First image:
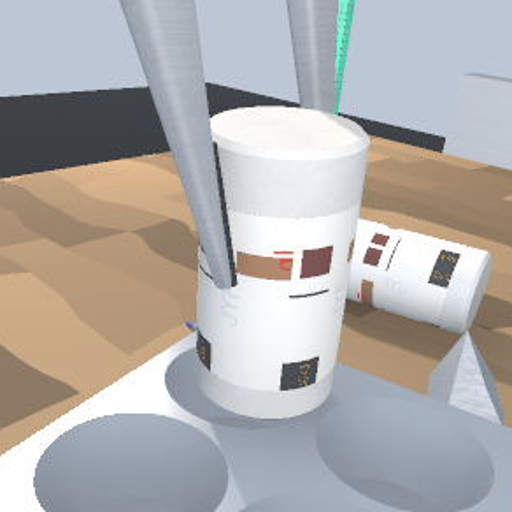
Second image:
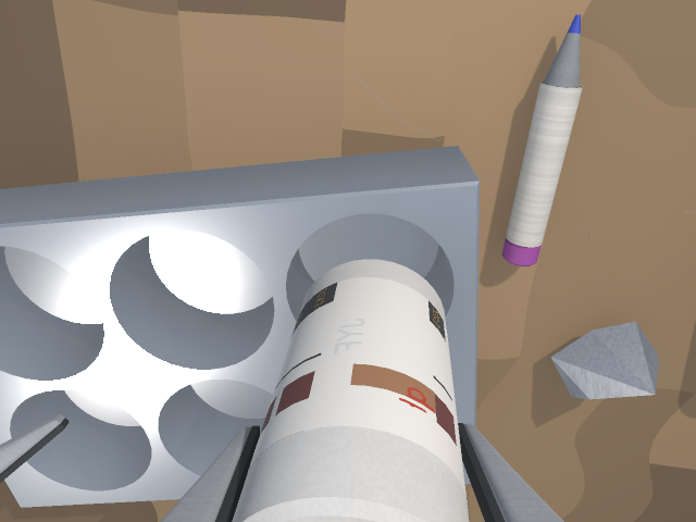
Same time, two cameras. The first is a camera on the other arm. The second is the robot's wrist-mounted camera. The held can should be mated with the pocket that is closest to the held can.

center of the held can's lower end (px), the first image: (263, 378)
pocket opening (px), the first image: (241, 380)
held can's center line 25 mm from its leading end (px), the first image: (268, 319)
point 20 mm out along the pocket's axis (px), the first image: (247, 332)
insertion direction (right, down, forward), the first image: [-0.08, 0.88, 0.46]
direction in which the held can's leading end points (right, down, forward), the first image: [-0.04, 0.85, 0.52]
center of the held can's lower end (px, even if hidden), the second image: (372, 319)
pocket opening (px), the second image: (369, 291)
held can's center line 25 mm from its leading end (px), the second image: (367, 367)
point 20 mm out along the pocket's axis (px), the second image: (370, 325)
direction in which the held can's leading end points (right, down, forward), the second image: [0.10, -0.47, 0.88]
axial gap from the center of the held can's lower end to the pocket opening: 4.4 mm
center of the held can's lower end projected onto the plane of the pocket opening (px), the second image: (372, 312)
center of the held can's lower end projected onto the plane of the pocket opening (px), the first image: (262, 388)
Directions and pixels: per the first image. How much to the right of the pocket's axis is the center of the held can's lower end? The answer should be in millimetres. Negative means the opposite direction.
7.7
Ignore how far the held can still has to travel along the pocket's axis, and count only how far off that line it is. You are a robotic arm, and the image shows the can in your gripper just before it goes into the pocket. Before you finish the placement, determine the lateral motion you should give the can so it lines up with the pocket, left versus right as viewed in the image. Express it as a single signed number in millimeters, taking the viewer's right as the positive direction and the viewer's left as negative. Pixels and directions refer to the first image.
-7.7 mm
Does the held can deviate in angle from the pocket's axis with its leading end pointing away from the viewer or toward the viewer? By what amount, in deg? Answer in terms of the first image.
4.0° away
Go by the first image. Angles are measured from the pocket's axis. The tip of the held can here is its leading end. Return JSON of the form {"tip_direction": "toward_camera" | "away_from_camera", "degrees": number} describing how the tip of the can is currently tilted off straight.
{"tip_direction": "away_from_camera", "degrees": 4.0}
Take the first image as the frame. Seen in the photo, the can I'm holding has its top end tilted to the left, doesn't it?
Yes
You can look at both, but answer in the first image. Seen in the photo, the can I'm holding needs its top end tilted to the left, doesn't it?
No
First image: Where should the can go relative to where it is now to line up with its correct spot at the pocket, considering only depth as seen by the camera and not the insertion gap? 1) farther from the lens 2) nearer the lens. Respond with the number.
1
